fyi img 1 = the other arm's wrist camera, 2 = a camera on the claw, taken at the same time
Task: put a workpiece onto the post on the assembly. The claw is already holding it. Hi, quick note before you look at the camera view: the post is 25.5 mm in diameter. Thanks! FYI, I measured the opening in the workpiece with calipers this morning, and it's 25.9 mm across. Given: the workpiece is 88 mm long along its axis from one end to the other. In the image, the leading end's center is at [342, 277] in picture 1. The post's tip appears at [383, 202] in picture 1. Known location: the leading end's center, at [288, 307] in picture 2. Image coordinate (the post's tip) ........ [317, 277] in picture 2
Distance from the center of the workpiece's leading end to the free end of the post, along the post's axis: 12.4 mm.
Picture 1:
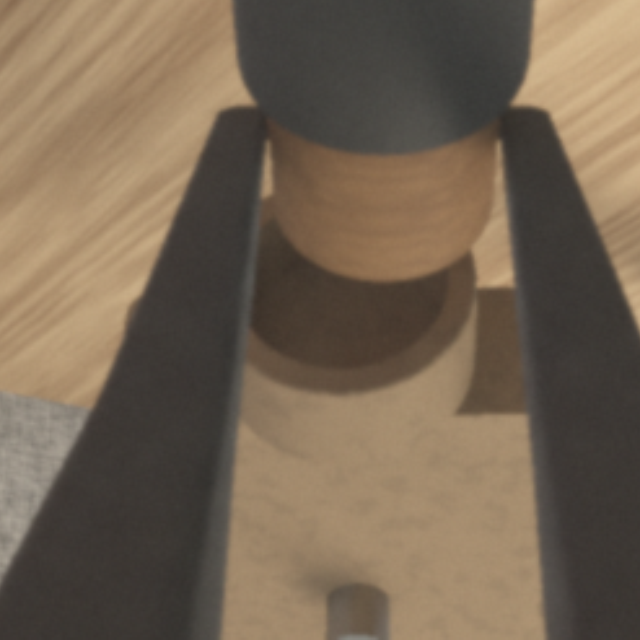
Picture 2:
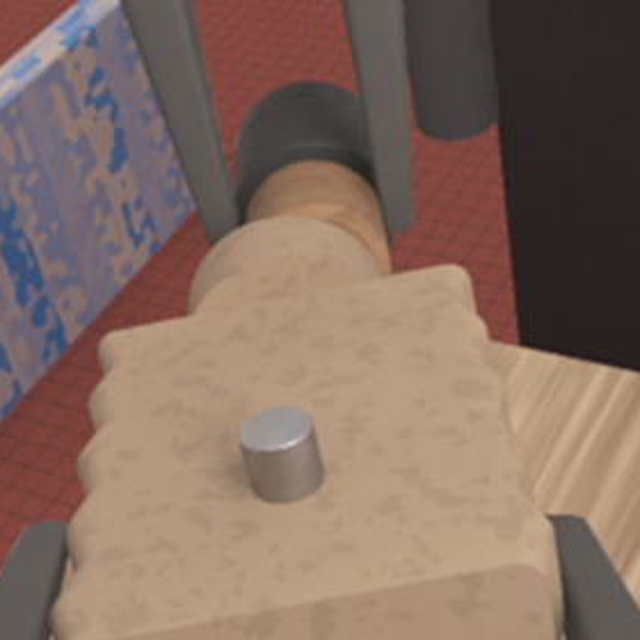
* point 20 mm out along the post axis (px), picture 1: [383, 306]
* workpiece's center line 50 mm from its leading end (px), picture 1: [355, 487]
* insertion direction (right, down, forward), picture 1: [0.00, -0.74, -0.67]
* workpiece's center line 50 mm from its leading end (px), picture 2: [299, 475]
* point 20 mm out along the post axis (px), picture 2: [320, 329]
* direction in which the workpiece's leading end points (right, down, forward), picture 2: [-0.05, -0.50, 0.86]
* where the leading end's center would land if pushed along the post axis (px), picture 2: [287, 276]
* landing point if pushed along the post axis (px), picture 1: [340, 210]
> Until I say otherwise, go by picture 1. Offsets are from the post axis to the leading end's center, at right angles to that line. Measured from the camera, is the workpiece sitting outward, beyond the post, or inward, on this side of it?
Inward
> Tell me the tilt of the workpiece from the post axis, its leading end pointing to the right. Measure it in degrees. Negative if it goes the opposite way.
-1
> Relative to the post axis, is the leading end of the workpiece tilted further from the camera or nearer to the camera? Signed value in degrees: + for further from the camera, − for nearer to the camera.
-1
